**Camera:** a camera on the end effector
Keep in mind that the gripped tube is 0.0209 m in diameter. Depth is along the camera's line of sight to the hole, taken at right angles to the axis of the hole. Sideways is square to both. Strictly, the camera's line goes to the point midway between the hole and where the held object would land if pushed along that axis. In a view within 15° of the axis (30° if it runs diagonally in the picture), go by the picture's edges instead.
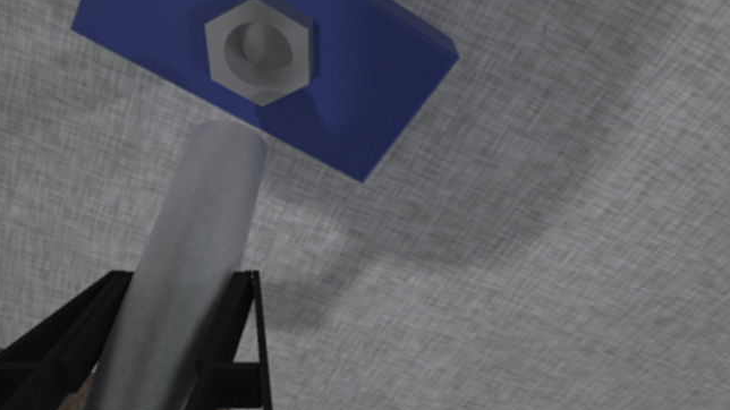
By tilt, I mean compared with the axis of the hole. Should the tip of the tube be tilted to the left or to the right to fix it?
The tip should be tilted to the right.
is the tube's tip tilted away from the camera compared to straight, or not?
no
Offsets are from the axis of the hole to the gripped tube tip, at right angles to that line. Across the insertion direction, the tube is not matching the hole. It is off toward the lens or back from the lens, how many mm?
Back from the lens, 14.7 mm.
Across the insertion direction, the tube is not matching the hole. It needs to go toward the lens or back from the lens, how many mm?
Toward the lens, 14.7 mm.
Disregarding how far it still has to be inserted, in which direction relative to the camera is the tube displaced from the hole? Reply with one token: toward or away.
away
